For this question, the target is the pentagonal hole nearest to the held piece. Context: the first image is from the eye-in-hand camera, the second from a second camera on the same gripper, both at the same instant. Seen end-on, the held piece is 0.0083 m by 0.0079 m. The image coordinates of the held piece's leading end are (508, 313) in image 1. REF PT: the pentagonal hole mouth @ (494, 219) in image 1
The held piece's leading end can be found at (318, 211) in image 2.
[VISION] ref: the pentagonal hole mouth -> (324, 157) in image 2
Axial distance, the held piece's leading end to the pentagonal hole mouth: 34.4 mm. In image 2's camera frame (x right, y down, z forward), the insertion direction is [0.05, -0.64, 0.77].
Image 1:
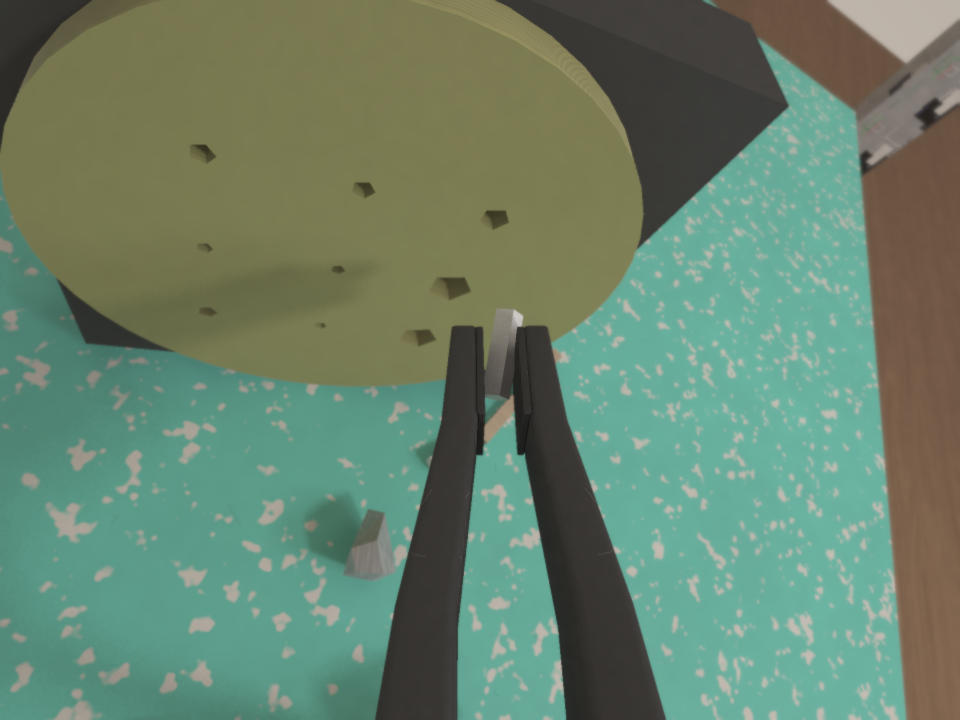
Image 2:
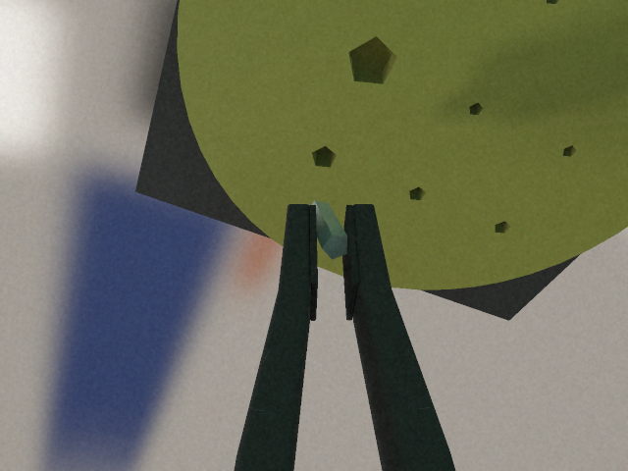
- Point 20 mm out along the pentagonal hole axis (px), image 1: (500, 272)
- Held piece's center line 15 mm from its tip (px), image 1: (499, 363)
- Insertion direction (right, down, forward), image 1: [-0.08, -0.90, 0.43]
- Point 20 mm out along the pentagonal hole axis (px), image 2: (322, 186)
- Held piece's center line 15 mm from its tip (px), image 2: (328, 231)
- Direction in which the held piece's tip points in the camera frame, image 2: [-0.20, -0.46, 0.86]
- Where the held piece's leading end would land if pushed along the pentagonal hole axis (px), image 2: (322, 157)
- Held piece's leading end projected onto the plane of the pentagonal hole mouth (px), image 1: (496, 219)
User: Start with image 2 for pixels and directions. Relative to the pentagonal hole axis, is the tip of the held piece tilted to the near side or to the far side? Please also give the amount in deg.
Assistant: 13° to the far side
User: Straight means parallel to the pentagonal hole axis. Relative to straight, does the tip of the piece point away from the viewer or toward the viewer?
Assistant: away
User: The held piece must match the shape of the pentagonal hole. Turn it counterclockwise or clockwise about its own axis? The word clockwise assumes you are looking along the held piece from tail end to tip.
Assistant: Clockwise
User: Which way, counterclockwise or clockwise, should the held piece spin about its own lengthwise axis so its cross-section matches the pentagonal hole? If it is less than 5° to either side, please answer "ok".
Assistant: Clockwise
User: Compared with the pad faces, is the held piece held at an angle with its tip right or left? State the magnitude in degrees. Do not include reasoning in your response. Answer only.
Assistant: 10° left
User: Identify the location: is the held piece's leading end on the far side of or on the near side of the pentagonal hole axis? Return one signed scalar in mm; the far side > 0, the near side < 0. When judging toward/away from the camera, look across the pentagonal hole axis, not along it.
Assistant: 0.2
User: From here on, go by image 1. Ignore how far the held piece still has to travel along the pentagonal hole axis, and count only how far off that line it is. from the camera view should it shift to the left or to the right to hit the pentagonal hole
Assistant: to the left
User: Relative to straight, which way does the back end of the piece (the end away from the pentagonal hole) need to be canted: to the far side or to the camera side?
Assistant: Camera side
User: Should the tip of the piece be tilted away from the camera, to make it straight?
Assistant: Yes
